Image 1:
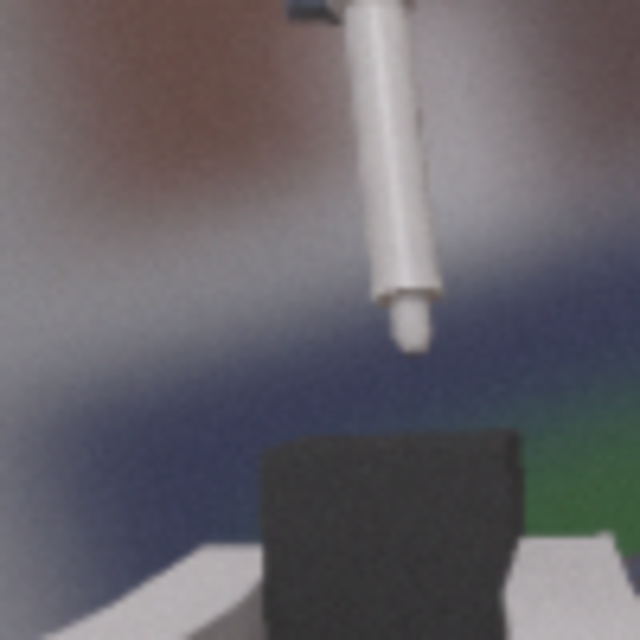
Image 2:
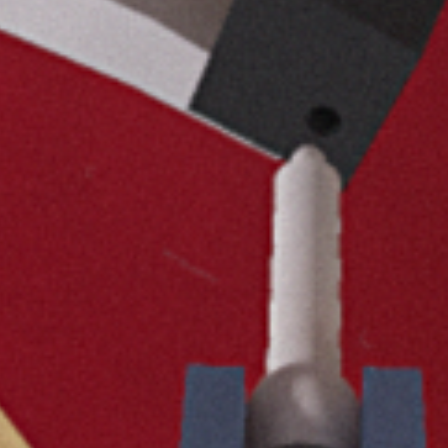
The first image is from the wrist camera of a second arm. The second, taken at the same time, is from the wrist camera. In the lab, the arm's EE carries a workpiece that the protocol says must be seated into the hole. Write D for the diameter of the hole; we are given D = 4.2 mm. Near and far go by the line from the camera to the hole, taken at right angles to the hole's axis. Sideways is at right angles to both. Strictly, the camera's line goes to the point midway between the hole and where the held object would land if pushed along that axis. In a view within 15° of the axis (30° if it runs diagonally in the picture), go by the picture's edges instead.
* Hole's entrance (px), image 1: [435, 435]
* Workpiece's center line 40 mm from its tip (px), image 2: [303, 422]
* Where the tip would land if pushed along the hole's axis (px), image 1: [417, 435]
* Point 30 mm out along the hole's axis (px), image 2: [242, 295]
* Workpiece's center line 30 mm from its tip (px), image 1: [381, 65]
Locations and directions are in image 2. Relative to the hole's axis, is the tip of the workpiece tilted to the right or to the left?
Left
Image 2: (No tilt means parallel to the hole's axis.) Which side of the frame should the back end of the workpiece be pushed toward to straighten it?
Left
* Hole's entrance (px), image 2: [324, 122]
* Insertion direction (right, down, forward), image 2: [0.28, -0.71, 0.64]
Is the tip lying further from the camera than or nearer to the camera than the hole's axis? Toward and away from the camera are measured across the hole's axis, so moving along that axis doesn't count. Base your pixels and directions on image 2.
Nearer
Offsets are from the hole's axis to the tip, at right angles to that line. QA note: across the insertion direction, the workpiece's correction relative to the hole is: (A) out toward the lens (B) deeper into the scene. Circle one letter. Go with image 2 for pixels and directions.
B
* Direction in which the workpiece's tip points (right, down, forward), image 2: [0.01, -0.74, 0.67]
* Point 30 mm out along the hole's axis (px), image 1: [424, 122]
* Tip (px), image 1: [414, 352]
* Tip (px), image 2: [308, 153]
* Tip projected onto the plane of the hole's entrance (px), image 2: [328, 111]
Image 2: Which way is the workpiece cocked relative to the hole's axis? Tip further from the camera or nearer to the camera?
Further
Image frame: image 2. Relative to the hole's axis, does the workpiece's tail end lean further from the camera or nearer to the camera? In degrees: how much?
Nearer, 6°
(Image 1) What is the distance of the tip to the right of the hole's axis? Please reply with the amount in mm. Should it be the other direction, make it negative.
-1.7
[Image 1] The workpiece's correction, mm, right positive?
1.7 mm
